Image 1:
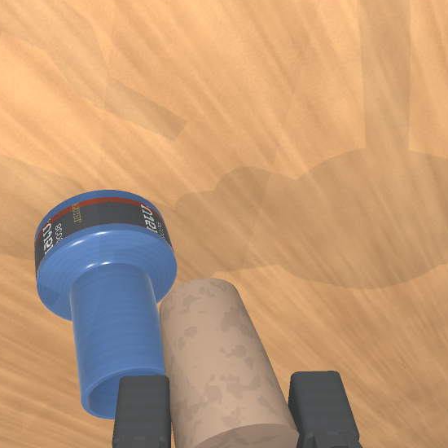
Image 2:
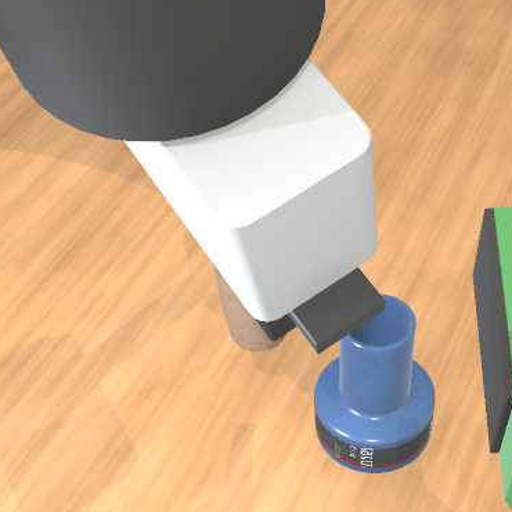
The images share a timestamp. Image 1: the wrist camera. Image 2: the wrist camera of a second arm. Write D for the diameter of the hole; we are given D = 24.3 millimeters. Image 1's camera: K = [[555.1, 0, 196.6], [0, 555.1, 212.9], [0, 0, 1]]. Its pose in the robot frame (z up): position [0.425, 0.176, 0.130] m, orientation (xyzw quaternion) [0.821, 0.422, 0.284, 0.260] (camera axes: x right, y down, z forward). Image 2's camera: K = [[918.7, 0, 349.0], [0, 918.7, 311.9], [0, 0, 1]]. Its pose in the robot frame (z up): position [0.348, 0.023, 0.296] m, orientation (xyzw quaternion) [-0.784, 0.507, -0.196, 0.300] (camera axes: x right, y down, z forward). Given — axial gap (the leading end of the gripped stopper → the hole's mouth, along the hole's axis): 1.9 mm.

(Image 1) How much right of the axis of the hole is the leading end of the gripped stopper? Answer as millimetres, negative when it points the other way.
23.4
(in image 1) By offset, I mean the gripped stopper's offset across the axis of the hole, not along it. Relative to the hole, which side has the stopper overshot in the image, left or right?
Right
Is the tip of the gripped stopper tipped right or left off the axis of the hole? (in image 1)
Right
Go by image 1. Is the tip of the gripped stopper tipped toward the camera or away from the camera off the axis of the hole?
Away
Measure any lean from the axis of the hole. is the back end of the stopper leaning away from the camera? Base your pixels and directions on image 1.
no
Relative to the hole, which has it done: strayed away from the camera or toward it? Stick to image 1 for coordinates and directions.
toward
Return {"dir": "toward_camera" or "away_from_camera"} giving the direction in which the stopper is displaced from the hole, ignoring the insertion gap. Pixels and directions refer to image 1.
{"dir": "toward_camera"}
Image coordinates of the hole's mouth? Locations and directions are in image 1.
(129, 394)
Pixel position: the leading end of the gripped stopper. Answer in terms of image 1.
(199, 305)
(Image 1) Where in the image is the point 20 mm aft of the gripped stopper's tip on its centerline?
(218, 376)
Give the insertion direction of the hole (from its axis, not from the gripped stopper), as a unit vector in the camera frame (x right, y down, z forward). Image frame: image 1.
[-0.25, -0.67, 0.70]
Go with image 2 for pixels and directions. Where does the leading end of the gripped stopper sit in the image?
(258, 329)
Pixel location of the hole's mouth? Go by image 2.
(377, 320)
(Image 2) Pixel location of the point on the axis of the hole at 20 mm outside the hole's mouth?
(379, 282)
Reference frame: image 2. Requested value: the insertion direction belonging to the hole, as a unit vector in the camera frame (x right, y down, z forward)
[0.00, 0.67, 0.74]
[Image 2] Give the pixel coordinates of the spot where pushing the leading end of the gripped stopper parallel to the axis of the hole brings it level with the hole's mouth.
(259, 332)
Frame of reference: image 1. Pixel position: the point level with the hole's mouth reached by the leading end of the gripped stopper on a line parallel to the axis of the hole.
(197, 299)
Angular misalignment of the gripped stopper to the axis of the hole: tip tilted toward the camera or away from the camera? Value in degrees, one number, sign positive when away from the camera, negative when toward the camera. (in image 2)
2.6
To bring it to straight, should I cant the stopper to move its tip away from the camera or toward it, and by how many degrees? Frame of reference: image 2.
Tip toward the camera, 2.6°
